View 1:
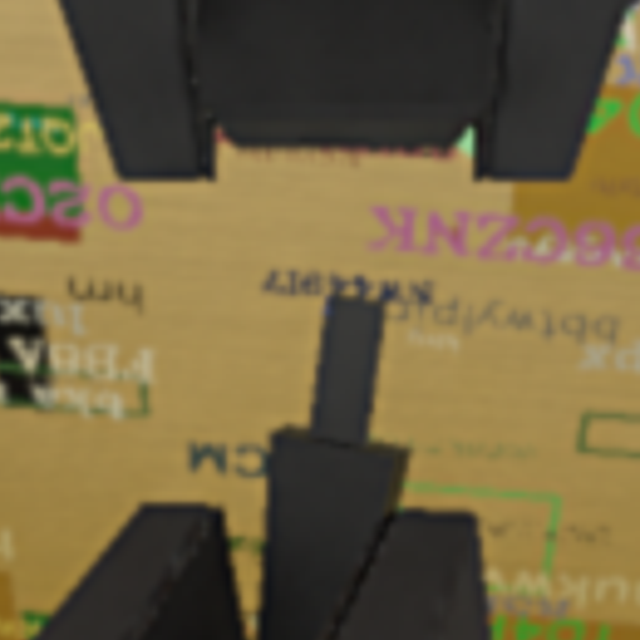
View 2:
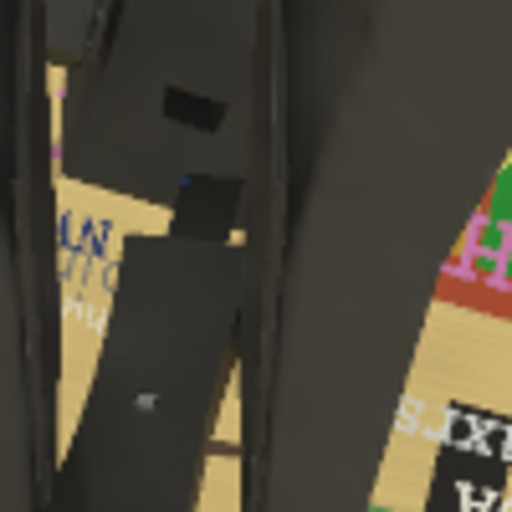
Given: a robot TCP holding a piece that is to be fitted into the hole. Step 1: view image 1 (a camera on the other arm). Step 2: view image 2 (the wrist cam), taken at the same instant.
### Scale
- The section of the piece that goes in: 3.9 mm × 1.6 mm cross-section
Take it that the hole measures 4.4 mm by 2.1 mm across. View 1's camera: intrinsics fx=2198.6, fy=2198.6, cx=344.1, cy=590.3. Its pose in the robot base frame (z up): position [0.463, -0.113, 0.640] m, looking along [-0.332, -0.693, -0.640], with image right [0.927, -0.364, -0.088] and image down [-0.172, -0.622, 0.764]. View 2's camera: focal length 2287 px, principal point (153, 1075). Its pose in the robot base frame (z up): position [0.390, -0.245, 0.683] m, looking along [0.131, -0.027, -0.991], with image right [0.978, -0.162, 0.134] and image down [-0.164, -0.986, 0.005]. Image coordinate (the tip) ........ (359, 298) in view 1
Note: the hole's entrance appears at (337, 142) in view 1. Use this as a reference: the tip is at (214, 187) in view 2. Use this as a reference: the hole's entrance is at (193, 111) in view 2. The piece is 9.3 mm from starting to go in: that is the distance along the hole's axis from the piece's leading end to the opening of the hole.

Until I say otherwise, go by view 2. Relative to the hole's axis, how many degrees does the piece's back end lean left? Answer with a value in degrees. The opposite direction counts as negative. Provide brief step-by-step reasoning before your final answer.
Tip at (214, 187)
20 mm back along its center line: (161, 377)
If it were straight, that would be at (219, 352)
The difference has a component of 59.1 px left
At about 17.48 px/mm, that's 59.1 / 17.48 = 3.4 mm
Its back end leans asin(3.4 / 20) = 10° that way, so its tip points right
Final answer: +10
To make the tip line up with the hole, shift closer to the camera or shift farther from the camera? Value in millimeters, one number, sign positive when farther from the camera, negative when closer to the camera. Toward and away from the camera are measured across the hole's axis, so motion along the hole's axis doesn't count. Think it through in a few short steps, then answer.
View 2: tip at (214, 187), hole at (193, 111)
View 1: tip at (359, 298), hole at (337, 142)
Let g be the gap along the axis, d the offset away from view 2's camera, and s the offset to the right in view 2
s ≈ 1.2 mm
In view 2 it looks 4.4 mm out along the axis: 0.41 g + 0.91 d - 0.01 s = 4.4
In view 1 it looks 9.3 mm out along the axis: 1.0 g + 0.07 d - 0.03 s = 9.3
Solving: g = 9.3 mm, d = 0.7 mm
Final answer: -0.7
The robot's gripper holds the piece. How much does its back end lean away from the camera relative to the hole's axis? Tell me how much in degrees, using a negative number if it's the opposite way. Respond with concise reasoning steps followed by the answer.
If it were straight, the piece would be seen about 26° from end-on
It's seen about 32° from end-on
Its back end leans 32 - 26 = 6° farther from the camera, so its tip points closer to the camera
Final answer: +6
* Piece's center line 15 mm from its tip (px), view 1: (328, 535)
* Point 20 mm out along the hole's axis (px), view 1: (337, 473)
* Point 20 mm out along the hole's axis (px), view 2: (196, 261)
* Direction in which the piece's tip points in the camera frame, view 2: [0.17, -0.78, 0.60]
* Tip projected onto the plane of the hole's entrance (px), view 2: (212, 120)
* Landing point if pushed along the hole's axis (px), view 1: (359, 142)
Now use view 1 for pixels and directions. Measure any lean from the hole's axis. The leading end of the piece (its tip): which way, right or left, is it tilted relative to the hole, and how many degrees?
Right, 8°
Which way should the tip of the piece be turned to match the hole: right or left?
Left
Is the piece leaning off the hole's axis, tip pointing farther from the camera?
No
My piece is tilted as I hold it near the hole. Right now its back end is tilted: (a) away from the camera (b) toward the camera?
a
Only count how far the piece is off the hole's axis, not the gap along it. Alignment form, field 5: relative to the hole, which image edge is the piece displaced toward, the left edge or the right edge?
Right edge
